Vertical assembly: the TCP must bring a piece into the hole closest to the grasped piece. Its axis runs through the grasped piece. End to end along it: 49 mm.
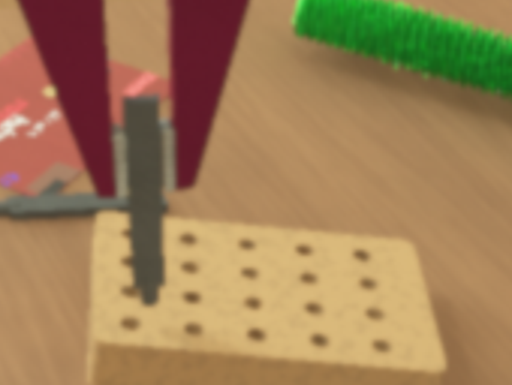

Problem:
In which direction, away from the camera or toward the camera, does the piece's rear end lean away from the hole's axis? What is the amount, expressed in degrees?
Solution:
0°

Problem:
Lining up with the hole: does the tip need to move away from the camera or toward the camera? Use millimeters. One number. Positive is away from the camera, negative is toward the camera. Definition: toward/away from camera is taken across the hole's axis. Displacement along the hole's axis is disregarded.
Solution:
-1

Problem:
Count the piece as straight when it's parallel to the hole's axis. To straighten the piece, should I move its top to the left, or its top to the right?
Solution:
Top to the right

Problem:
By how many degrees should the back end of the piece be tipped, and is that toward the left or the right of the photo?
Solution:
10°, toward the right.

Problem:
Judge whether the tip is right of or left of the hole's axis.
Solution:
right

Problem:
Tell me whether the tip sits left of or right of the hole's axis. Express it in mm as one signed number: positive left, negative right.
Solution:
-4

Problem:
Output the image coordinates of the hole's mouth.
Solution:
[130, 323]

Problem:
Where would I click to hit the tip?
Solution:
[149, 301]

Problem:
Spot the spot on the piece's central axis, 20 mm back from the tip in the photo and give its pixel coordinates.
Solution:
[146, 225]

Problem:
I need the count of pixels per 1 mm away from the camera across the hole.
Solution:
2.6

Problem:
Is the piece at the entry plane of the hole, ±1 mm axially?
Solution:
no

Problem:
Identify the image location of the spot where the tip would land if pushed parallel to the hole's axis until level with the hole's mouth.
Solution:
[146, 324]

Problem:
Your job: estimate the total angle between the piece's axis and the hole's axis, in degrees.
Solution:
10
